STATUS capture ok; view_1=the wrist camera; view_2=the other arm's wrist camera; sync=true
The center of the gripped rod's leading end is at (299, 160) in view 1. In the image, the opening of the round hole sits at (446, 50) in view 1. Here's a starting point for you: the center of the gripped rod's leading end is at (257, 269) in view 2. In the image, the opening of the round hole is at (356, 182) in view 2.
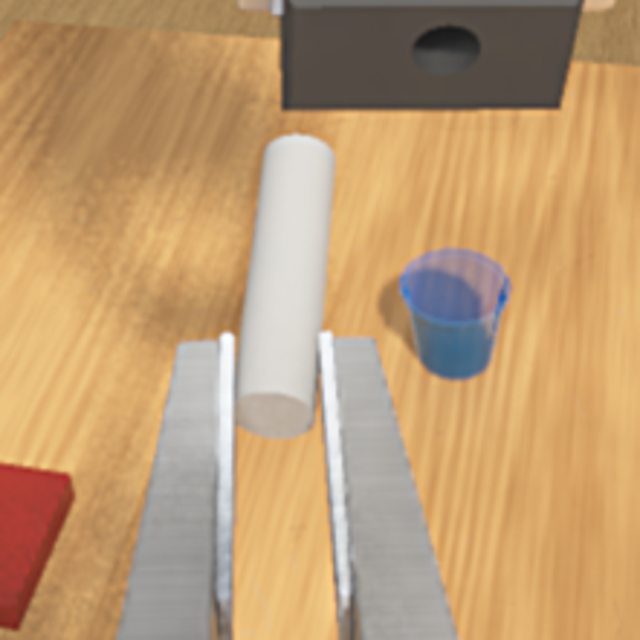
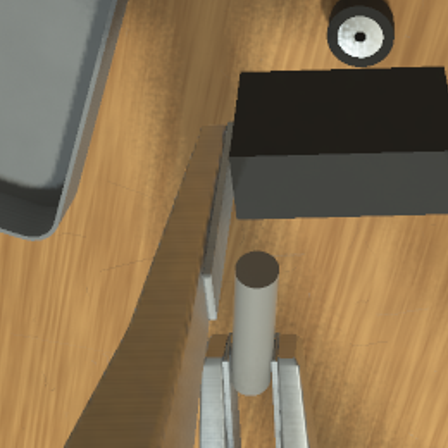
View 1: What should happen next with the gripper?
Tilt the gripped rod's rear end 6.3° right, pivoting on its tip. Shift the gripped rod 22.9 mm right and 5.4 mm farther from the camera. Then guide it straight in.
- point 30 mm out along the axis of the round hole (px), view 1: (469, 201)
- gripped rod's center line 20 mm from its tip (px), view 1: (287, 275)
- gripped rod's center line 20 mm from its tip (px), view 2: (254, 324)
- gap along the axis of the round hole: 24.4 mm
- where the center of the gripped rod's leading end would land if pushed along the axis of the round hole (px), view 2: (248, 193)
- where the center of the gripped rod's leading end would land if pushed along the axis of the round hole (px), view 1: (294, 39)
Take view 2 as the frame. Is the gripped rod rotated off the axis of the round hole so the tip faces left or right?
right
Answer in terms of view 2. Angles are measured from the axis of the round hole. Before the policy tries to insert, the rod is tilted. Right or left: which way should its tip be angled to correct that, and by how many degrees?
Left, 6.3 degrees
